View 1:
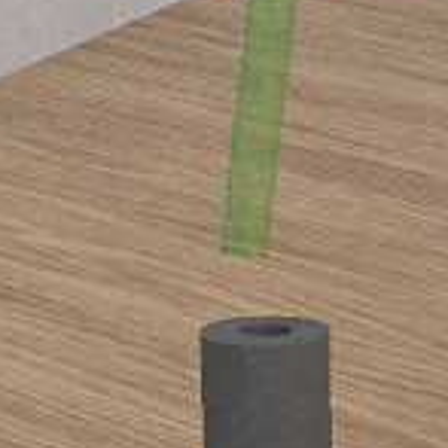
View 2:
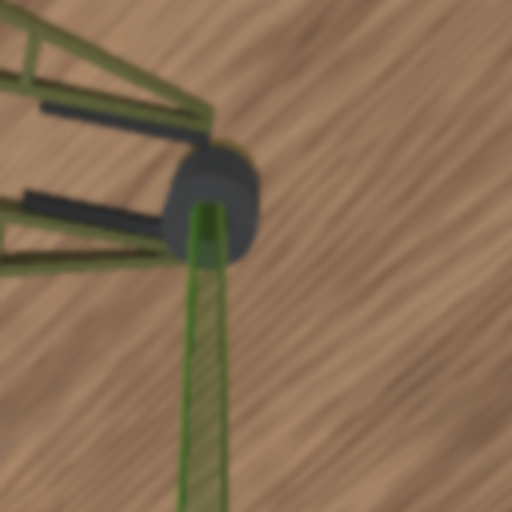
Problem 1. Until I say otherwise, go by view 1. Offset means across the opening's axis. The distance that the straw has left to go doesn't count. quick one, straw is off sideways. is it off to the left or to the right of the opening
to the left

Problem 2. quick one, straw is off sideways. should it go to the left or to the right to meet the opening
to the right

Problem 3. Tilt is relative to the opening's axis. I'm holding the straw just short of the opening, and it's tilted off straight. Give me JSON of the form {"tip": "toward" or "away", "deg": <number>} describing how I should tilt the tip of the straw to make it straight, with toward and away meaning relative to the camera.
{"tip": "away", "deg": 2.8}

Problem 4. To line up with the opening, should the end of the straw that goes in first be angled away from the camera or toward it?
away

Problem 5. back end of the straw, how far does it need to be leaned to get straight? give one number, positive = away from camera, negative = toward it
-2.8°

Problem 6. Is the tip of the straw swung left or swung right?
It's swung left.
